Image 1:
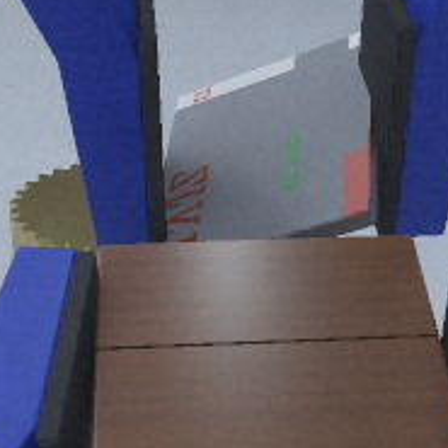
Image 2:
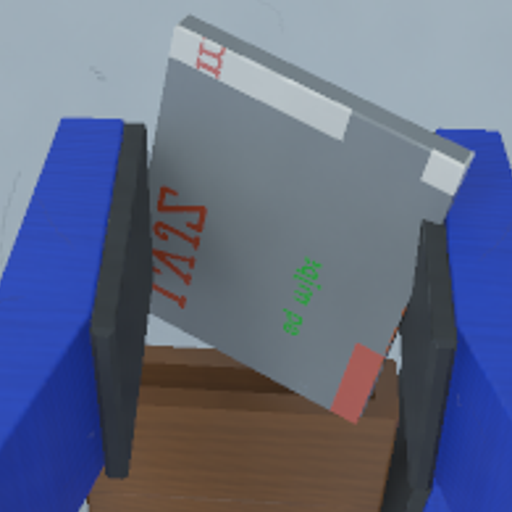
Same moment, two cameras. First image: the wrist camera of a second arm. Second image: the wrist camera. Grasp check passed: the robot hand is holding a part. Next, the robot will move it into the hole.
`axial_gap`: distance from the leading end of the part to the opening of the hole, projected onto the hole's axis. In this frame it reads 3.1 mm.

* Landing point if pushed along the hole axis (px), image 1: [256, 273]
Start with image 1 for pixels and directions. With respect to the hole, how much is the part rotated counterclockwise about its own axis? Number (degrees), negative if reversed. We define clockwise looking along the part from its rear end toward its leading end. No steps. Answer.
-25
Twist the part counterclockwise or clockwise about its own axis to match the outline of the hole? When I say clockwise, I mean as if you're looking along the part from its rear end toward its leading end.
Counterclockwise
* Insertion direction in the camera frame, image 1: [0.06, 0.70, -0.71]
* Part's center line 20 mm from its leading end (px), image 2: [288, 201]
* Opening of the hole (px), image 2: [240, 379]
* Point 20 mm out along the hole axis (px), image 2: [250, 220]
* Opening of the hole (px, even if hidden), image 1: [256, 270]
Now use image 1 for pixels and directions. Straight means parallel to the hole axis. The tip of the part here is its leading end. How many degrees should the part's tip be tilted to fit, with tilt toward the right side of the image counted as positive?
9°
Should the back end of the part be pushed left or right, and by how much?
Left, 9°
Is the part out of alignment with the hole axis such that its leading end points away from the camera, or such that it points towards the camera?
Away
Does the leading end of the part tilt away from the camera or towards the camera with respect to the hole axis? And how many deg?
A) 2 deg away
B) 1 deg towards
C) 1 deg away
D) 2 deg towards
A
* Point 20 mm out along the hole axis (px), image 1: [242, 151]
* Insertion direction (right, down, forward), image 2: [-0.05, 0.71, 0.70]
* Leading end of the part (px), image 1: [254, 253]
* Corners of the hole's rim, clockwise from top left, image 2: [108, 360], [374, 375], [375, 399], [105, 384]
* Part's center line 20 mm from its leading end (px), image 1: [268, 131]
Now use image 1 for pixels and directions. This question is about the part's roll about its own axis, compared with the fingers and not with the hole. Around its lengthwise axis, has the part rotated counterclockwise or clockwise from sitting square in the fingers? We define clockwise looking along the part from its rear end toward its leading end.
Clockwise
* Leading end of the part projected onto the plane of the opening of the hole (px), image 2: [241, 376]
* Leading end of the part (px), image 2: [243, 354]
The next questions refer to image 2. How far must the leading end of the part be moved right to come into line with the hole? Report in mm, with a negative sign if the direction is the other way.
-0.1
